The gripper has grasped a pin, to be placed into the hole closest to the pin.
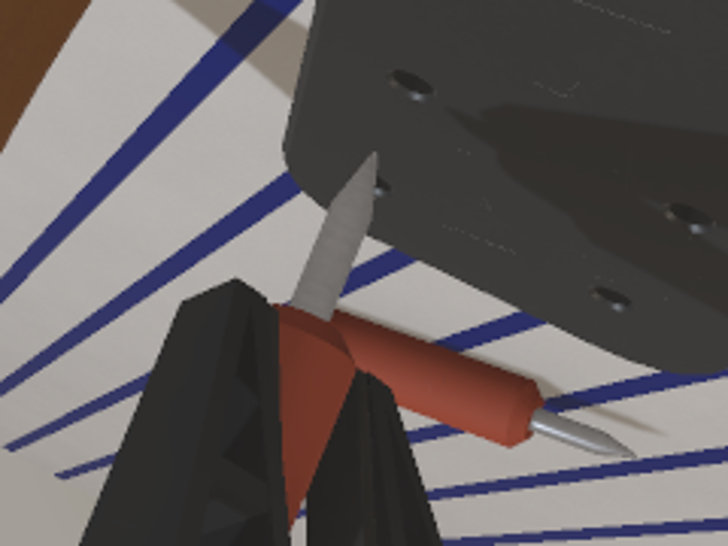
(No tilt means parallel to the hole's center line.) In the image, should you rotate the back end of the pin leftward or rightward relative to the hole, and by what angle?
Leftward, 3.9°
